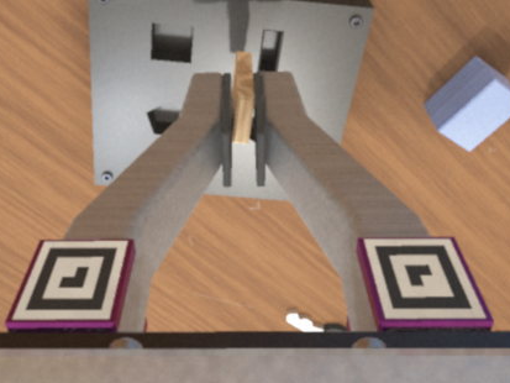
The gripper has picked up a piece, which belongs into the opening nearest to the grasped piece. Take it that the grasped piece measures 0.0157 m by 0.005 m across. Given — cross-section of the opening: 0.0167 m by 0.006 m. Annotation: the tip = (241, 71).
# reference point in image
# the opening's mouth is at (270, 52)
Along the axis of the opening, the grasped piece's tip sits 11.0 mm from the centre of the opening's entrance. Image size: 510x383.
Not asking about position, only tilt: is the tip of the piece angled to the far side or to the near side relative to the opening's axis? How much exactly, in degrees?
5° to the far side

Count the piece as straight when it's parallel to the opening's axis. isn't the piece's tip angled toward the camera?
no

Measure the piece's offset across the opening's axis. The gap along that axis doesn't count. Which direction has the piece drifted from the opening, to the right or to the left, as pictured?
It has drifted to the left.

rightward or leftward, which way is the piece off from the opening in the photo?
leftward

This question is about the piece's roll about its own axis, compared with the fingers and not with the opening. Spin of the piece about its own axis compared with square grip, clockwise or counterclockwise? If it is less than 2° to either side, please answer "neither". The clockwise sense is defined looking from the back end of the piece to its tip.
Clockwise

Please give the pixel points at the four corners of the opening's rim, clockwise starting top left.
(265, 31), (281, 33), (275, 73), (259, 71)

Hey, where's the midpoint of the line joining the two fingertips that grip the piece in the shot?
(242, 97)

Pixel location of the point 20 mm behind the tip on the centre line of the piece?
(242, 99)

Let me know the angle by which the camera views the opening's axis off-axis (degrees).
28

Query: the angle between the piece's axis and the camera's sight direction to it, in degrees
25

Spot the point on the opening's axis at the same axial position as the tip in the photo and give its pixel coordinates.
(272, 67)

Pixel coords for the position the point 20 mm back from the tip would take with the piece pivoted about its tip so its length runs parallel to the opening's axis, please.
(241, 104)

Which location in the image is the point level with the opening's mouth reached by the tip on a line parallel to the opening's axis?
(241, 56)
